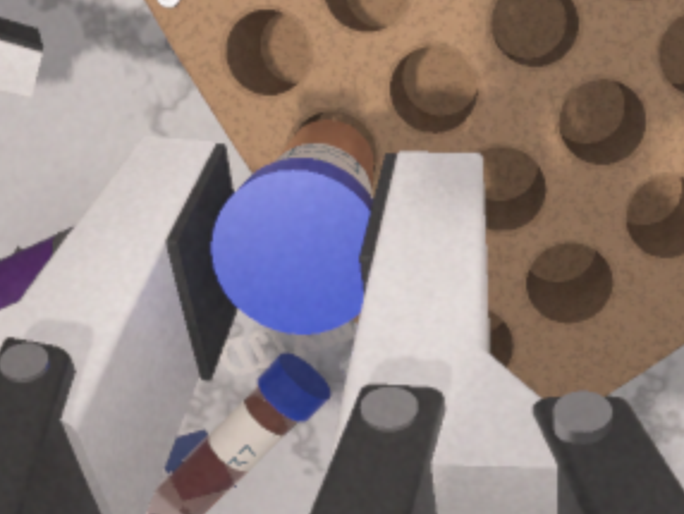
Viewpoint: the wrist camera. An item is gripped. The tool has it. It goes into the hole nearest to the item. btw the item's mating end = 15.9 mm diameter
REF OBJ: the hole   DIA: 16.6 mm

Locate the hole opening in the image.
(332, 154)
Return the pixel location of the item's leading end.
(329, 162)
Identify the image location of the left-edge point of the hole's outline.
(289, 152)
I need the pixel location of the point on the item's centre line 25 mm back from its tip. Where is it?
(321, 185)
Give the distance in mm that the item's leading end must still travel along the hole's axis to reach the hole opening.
Unclear when looking along the axis: roughly 1 to 21 mm. A look from the side would help.
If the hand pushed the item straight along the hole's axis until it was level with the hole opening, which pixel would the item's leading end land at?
(337, 154)
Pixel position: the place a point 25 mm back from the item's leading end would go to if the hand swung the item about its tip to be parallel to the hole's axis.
(305, 187)
